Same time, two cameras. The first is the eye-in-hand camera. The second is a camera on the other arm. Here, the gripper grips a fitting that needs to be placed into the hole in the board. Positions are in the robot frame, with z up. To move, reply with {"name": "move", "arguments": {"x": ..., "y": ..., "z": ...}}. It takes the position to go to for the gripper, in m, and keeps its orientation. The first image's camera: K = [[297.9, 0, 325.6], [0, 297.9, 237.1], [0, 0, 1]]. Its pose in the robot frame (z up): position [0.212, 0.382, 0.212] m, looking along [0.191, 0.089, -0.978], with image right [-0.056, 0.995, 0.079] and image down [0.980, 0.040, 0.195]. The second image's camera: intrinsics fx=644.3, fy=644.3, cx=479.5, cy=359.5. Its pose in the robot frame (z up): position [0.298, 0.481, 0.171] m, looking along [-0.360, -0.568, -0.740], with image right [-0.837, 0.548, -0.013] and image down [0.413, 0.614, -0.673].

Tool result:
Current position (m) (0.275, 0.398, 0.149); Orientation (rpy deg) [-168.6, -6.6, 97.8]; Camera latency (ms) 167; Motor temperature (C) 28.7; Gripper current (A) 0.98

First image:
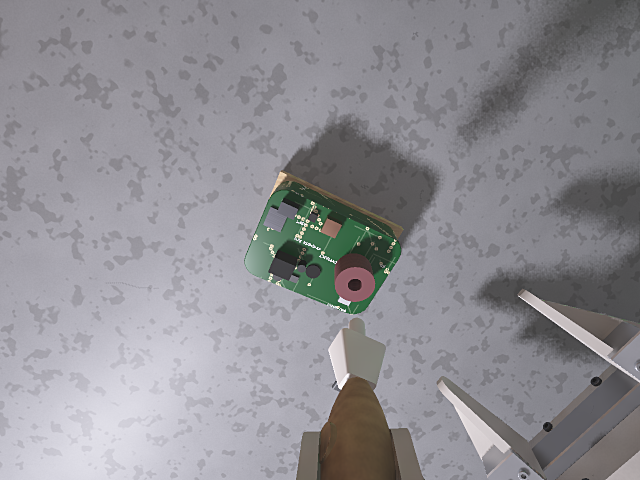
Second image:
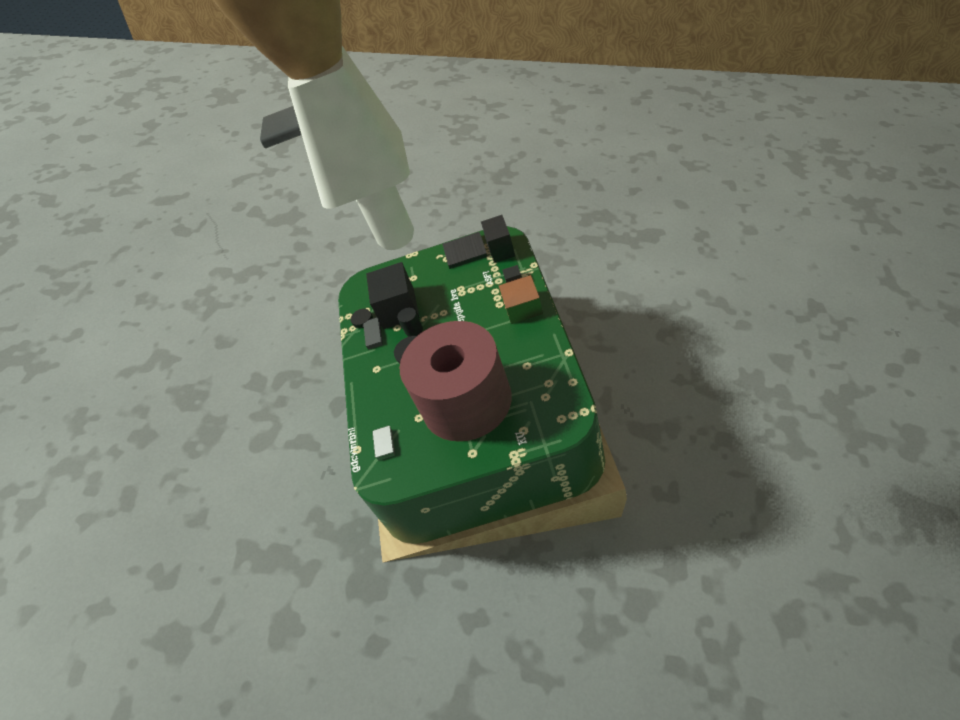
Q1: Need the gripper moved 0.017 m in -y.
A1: {"name": "move", "arguments": {"x": 0.275, "y": 0.381, "z": 0.149}}
